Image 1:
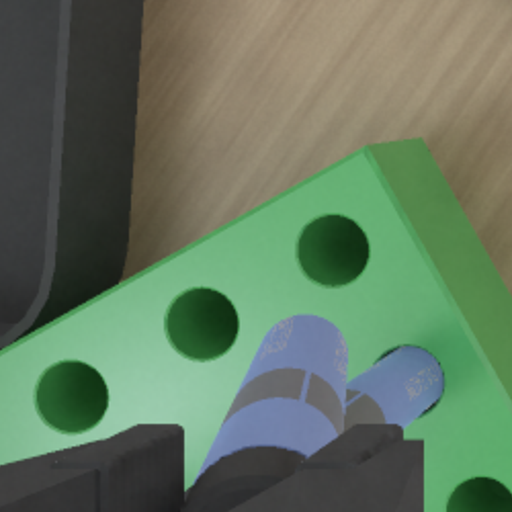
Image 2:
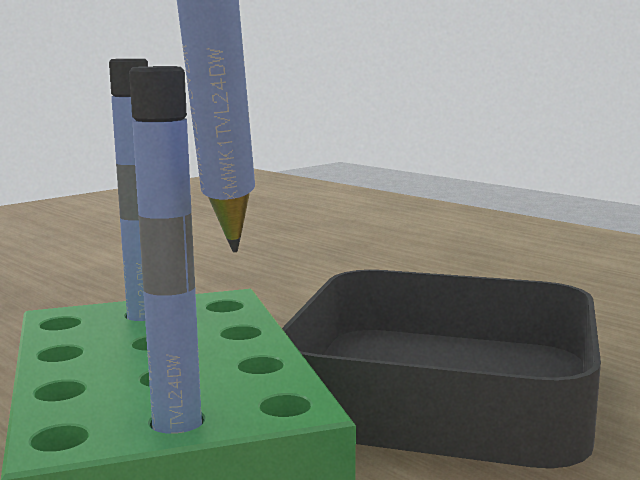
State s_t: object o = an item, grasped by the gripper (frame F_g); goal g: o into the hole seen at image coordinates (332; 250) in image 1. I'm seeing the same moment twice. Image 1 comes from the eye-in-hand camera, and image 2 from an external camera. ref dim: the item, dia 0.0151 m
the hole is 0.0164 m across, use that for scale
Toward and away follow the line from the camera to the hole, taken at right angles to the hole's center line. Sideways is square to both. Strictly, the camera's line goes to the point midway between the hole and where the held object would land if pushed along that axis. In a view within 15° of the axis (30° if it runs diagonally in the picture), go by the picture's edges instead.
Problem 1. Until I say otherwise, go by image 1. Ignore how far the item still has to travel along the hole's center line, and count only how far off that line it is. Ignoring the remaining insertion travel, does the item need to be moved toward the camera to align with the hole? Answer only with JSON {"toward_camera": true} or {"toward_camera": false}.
{"toward_camera": false}

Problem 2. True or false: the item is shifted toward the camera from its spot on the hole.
True

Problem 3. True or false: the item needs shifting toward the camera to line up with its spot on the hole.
False

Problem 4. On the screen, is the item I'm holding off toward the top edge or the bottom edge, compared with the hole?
bottom

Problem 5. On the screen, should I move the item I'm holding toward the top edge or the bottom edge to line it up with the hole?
top

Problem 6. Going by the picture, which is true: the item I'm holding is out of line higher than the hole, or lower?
lower

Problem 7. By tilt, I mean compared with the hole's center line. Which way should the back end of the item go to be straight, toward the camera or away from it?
Away from the camera, by 16°.

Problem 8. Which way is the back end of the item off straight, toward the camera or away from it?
Toward the camera, by 16°.
